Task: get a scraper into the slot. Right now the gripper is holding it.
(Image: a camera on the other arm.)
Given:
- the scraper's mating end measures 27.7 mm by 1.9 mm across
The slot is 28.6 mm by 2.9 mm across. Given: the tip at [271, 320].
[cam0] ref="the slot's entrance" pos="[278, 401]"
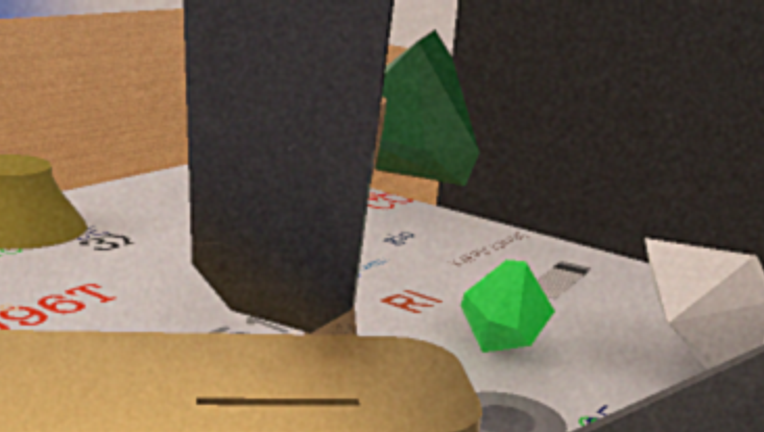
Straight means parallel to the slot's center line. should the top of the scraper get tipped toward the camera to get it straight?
no

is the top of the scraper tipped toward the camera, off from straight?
yes

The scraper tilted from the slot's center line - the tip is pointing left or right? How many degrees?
Left, 1°

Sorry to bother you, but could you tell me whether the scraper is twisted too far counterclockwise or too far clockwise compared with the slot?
Clockwise

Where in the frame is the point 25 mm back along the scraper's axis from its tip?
[277, 194]

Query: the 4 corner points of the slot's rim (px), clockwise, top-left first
[196, 397], [358, 398], [360, 406], [196, 405]

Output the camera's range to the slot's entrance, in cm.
17.6 cm

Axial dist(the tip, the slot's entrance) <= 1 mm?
No

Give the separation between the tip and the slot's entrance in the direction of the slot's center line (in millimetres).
14.6 mm

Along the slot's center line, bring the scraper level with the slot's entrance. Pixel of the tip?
[269, 397]

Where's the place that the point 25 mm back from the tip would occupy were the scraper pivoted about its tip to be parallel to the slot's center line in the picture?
[274, 171]

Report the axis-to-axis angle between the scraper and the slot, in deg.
19°
